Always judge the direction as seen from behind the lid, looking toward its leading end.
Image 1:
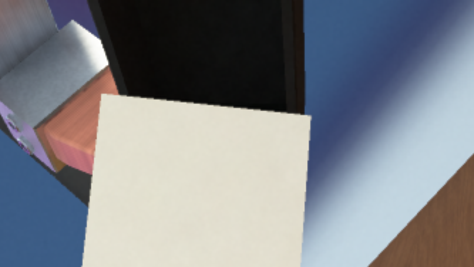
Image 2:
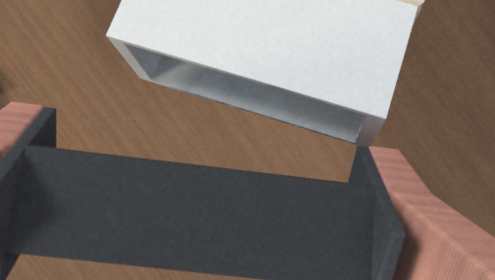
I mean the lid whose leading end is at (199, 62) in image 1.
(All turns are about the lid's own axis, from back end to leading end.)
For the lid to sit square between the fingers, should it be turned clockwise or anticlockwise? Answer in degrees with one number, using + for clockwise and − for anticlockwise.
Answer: 0
